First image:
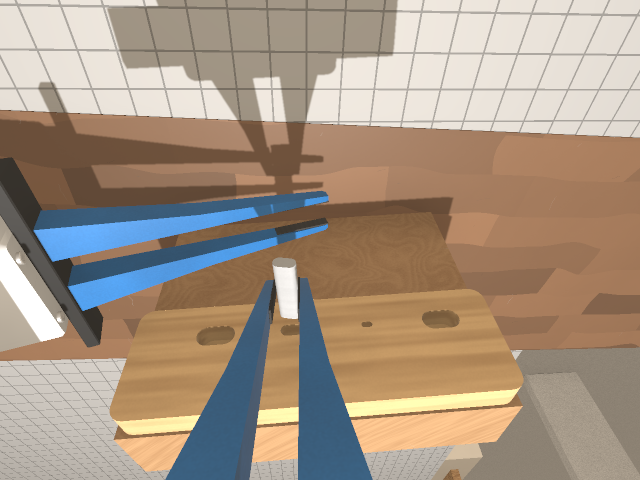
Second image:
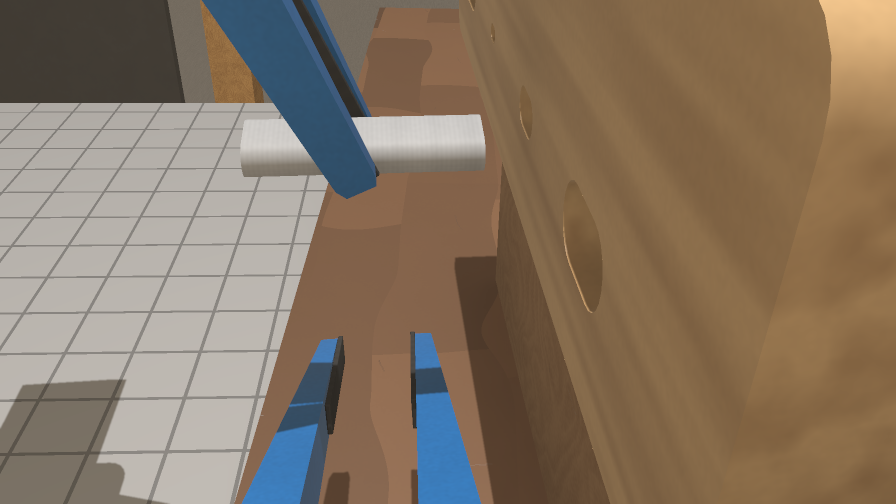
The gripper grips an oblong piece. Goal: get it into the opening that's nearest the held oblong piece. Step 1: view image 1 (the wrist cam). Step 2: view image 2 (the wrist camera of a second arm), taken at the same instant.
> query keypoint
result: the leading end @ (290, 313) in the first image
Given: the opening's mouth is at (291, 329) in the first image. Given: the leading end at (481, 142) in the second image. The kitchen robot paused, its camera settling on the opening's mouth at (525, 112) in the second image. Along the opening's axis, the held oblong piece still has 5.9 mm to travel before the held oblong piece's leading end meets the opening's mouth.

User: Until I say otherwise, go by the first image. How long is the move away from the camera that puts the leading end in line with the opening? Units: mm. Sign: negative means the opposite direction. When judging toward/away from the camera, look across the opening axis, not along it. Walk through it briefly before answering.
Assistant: The first image: leading end at (290, 313), opening at (291, 329)
The second image: leading end at (481, 142), opening at (525, 112)
Let g be the gap along the axis, d the offset away from the first image's camera, and s the offset to the right in the first image
s ≈ 0.3 mm
In the first image it looks 6.9 mm out along the axis: 0.57 g + 0.82 d = 6.9
In the second image it looks 6.1 mm out along the axis: 0.98 g + 0.06 d + 0.17 s = 6.1
Solving: g = 5.9 mm, d = 4.3 mm
Answer: -4.3
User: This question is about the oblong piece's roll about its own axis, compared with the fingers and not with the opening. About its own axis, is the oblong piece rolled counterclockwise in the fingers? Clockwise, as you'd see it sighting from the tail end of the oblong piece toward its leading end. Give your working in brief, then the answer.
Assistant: Across its leading end, its midline runs from (280, 312) to (300, 314)
Square in the fingers, that would run from (280, 314) to (300, 313)
So it's rolled about 12° clockwise
Answer: no
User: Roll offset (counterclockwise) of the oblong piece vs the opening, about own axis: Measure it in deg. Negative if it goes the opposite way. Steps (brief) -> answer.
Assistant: Across its leading end, its midline runs from (280, 312) to (300, 314)
Matched to the opening, that would run from (280, 314) to (300, 313)
So it's rolled about 12° clockwise
Answer: -12
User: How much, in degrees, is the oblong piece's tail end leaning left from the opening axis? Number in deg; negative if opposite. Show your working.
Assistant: Leading end at (290, 313)
30 mm back along its center line: (284, 266)
If it were straight, that would be at (284, 266)
The difference has a component of 0.0 px right
At about 2.6 px/mm, that's 0.0 / 2.6 = 0.0 mm
Its tail end leans asin(0.0 / 30) = 0° that way
Answer: 0
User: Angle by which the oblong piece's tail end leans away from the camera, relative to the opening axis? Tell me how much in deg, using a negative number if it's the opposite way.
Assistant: 0
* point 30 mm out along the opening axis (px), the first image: (286, 284)
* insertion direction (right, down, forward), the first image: [0.02, 0.74, 0.67]
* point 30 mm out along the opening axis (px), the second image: (302, 117)
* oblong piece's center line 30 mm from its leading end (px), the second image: (260, 147)
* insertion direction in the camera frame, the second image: [1.00, -0.04, 0.08]
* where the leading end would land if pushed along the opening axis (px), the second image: (523, 141)
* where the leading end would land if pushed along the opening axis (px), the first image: (291, 321)
